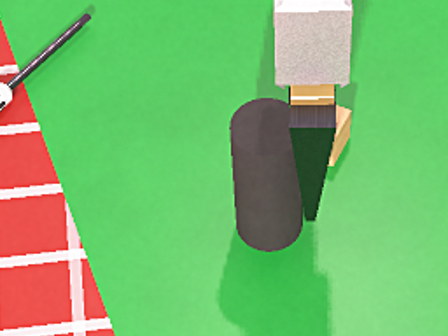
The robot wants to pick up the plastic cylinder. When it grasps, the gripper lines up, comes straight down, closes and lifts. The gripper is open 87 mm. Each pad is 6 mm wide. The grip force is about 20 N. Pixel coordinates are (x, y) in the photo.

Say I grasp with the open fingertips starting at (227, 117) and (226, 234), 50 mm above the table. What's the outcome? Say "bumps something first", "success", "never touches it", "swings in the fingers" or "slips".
slips
